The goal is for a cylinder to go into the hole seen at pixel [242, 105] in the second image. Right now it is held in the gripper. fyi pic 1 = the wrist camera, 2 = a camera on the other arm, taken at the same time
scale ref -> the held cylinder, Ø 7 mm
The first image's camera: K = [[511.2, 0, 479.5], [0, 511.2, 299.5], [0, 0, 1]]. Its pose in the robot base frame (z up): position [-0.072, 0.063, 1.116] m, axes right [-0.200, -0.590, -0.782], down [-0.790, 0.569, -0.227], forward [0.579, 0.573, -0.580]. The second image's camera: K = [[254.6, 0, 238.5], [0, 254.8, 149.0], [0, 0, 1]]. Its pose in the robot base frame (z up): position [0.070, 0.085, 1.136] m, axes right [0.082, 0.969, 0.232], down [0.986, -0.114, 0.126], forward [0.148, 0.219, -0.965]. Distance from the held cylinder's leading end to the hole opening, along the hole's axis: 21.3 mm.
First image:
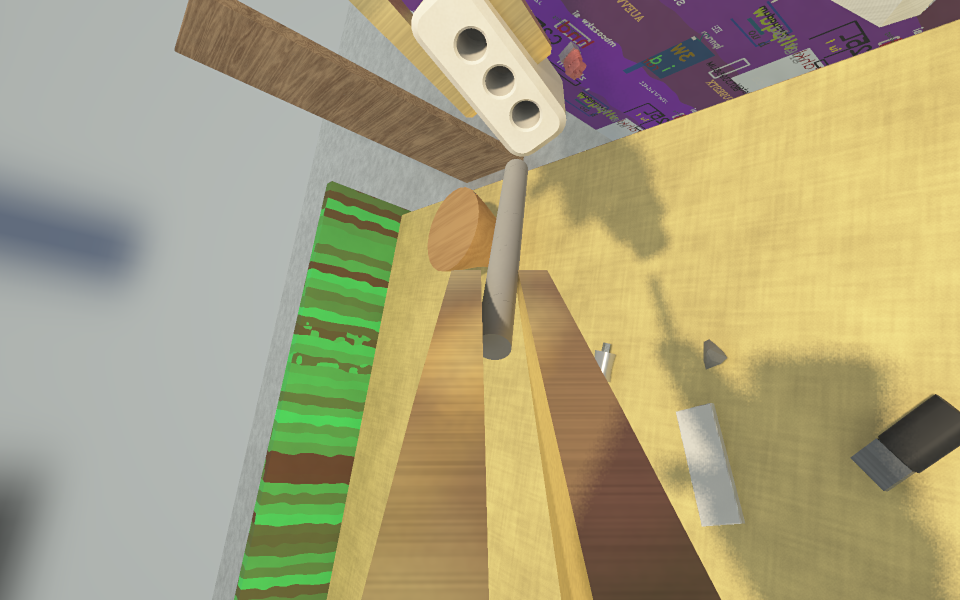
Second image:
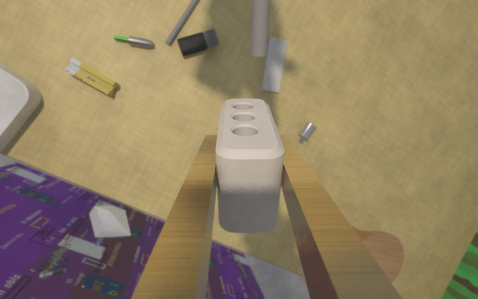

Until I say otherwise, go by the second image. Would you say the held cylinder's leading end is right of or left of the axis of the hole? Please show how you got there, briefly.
Tip at [258, 54], hole at [242, 105]
Gap along the axis ≈ 21.3 mm
Pushed straight in, it lands at [256, 102]
Its miss has a component of 13.9 px right
Scale that way ≈ 2.14 px/mm
Offset = 13.9 / 2.14 = 6.5 mm
Final answer: right
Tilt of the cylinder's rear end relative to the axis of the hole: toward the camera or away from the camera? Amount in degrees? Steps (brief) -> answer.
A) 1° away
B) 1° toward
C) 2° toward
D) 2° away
If it were straight, the cylinder would be seen about 82° from end-on
It's seen about 80° from end-on
Its rear end leans 82 - 80 = 2° toward the camera, so its tip points away from the camera
Final answer: C
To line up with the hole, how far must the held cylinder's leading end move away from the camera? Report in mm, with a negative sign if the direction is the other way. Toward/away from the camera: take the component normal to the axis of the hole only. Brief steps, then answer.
The second image: tip at [258, 54], hole at [242, 105]
The first image: tip at [516, 169], hole at [525, 115]
Let g be the gap along the axis, d the offset away from the second image's camera, and s the offset to the right in the second image
s ≈ 6.5 mm
In the second image it looks 21.9 mm out along the axis: 0.95 g + 0.32 d - 0.01 s = 21.9
In the first image it looks 15.5 mm out along the axis: 0.37 g + 0.75 d + 0.55 s = 15.5
Solving: g = 21.3 mm, d = 5.4 mm
Final answer: -5.4
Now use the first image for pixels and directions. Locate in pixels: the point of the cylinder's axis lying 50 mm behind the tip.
[503, 267]
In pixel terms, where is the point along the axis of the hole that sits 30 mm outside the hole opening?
[523, 157]
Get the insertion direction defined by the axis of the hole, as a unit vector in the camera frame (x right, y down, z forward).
[0.09, -0.66, 0.75]
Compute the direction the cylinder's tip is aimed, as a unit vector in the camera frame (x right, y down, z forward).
[0.11, -0.64, 0.76]
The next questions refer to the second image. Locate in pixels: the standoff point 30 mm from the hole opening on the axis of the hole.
[243, 33]
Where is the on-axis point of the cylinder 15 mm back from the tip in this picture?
[260, 16]
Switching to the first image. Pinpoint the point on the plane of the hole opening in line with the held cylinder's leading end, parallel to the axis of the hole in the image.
[518, 139]
